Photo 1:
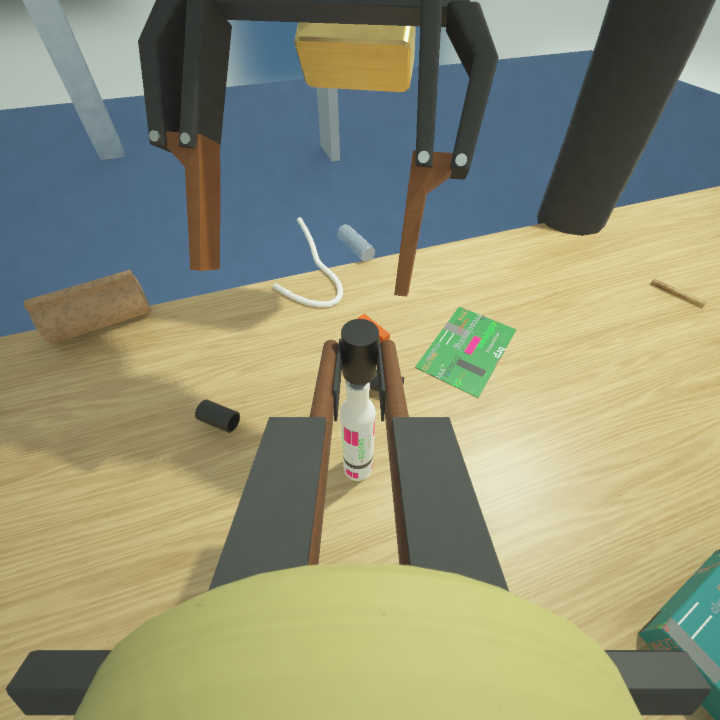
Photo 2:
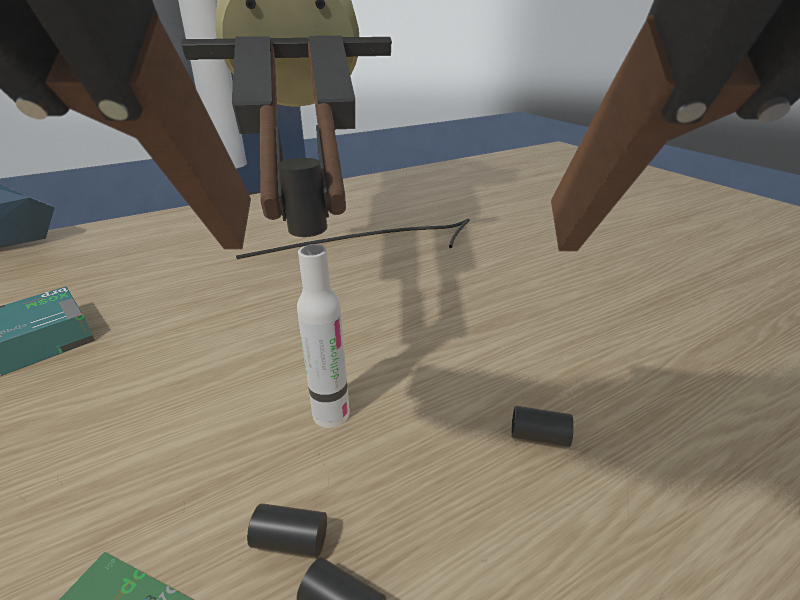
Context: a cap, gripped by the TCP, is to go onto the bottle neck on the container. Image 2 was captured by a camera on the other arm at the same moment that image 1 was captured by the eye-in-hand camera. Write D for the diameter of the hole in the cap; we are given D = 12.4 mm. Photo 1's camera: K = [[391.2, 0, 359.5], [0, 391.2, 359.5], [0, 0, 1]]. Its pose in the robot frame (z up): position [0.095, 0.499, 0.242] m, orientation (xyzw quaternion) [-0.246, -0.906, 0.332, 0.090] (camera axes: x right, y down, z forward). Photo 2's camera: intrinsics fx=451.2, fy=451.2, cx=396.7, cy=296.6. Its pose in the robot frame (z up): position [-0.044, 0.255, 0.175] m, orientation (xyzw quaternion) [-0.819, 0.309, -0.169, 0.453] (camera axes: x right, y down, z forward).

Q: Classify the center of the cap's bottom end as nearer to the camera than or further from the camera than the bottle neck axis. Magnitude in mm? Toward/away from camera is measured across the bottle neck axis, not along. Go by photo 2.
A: Further, 1.3 mm
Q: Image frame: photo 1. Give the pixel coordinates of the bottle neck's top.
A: x=357, y=381
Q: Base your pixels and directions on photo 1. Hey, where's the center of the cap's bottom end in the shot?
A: x=358, y=371
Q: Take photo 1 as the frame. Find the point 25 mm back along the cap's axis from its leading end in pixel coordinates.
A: x=360, y=333
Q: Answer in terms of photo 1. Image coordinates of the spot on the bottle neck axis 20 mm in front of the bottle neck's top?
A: x=357, y=353
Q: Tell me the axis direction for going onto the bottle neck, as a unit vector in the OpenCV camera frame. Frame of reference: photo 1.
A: [0.00, 0.65, 0.76]
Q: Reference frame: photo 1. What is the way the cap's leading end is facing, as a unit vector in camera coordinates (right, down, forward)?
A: [-0.02, 0.65, 0.76]
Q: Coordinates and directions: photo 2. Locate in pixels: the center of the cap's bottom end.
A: x=308, y=229
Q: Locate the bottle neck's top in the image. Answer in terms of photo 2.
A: x=312, y=250
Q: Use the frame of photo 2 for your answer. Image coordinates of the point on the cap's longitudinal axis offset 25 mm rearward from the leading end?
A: x=299, y=166
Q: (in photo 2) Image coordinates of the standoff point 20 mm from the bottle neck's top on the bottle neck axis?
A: x=306, y=203
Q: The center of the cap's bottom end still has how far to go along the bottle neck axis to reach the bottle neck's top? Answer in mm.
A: 8.6 mm
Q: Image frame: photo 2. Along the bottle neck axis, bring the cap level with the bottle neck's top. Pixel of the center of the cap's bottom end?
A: x=310, y=249
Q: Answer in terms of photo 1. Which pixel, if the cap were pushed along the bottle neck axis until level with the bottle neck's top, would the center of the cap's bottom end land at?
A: x=359, y=383
